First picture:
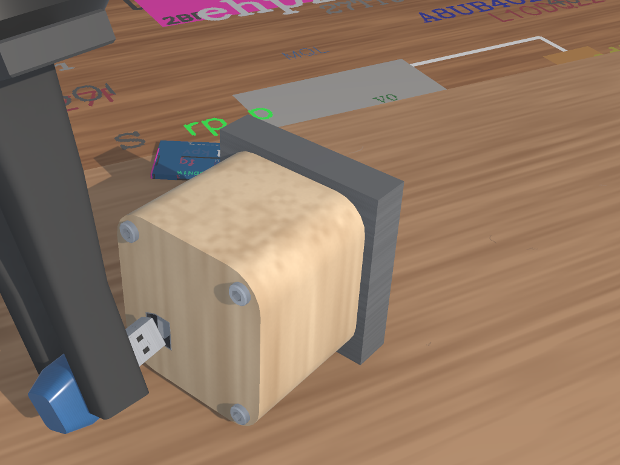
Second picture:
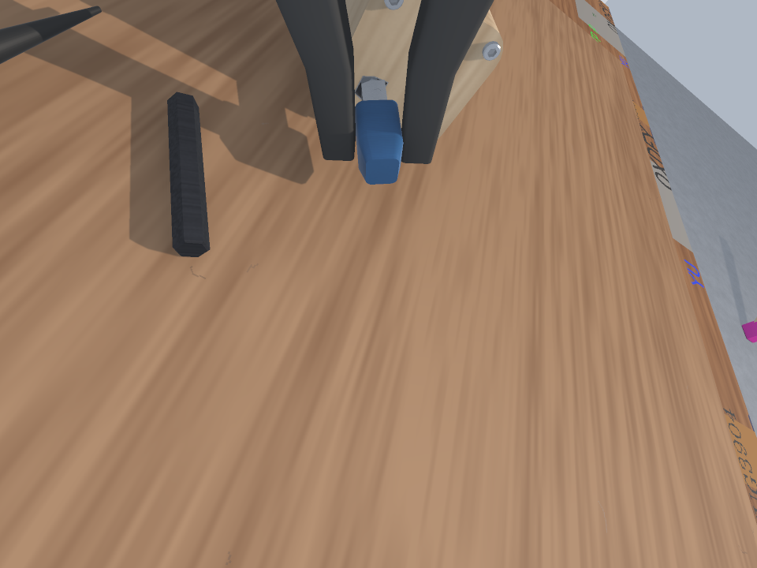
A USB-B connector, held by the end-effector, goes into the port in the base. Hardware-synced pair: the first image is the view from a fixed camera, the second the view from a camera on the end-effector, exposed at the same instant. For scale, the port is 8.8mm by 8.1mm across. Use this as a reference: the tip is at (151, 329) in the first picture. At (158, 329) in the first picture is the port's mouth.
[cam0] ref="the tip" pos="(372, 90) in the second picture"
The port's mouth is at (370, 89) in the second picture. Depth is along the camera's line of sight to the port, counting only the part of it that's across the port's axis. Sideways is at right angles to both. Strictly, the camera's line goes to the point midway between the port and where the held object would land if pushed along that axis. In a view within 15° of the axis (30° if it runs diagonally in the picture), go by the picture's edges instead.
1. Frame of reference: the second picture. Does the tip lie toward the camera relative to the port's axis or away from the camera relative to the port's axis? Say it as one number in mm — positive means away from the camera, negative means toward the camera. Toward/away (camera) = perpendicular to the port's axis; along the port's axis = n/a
-1.2
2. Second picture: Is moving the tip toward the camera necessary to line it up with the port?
no
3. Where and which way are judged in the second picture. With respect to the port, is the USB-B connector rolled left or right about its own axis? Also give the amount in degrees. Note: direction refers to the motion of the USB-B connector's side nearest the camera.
26.6 deg left
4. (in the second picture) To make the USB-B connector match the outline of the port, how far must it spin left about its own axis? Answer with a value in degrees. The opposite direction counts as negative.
-26.6
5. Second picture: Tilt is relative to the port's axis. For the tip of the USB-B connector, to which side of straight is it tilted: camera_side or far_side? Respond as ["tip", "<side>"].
["tip", "camera_side"]
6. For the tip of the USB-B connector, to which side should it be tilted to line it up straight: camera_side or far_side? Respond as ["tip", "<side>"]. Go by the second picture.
["tip", "far_side"]
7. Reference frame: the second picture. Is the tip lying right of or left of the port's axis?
right
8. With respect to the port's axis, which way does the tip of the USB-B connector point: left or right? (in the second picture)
right
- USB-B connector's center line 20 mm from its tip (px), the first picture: (90, 378)
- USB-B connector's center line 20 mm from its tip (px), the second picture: (378, 138)
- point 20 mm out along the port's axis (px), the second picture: (376, 132)
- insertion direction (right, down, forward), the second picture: [-0.11, -0.87, 0.48]
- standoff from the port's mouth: 2.4 mm
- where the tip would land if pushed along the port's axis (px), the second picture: (371, 85)
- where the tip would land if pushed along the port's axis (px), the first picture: (158, 324)
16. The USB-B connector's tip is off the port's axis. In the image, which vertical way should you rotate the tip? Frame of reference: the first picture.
Down
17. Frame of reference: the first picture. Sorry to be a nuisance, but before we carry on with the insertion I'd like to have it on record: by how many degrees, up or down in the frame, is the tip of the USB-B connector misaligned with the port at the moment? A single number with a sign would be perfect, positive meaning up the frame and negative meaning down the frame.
+3.8°
